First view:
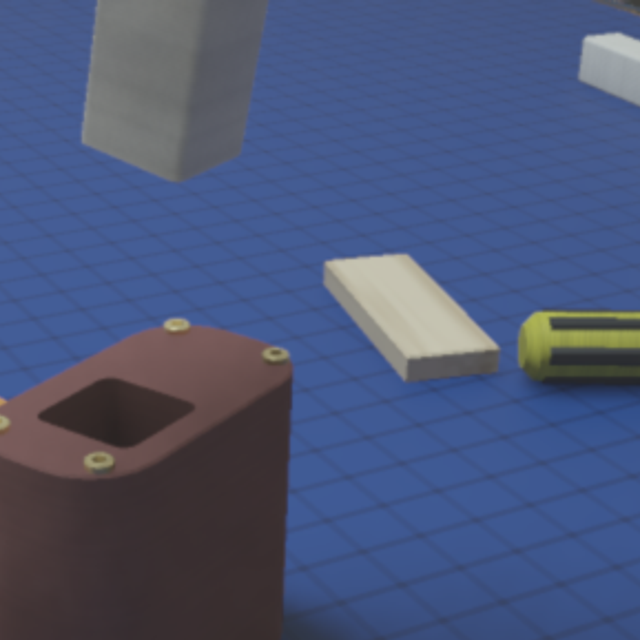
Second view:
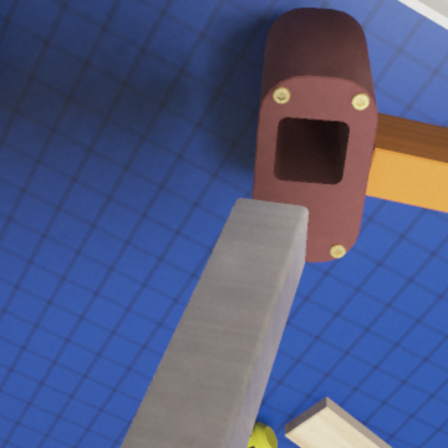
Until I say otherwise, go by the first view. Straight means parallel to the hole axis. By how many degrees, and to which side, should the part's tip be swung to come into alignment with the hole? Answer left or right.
8 degrees, right

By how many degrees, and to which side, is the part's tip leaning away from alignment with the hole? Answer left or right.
8 degrees, left

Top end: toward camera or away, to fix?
away

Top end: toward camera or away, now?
toward

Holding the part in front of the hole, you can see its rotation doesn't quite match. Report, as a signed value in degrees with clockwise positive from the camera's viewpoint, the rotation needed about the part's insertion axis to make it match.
+3 degrees

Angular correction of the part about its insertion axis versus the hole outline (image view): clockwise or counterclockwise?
clockwise

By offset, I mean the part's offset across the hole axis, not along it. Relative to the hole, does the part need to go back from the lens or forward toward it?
Back from the lens, 6.4 mm.

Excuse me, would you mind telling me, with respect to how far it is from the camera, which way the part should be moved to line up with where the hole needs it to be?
Farther from the camera

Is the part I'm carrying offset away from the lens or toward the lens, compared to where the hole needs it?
It's offset toward the lens.

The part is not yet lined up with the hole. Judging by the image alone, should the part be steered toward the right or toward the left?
Toward the left

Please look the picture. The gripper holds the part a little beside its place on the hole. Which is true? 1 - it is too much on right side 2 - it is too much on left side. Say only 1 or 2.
1

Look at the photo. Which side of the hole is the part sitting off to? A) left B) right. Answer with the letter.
B
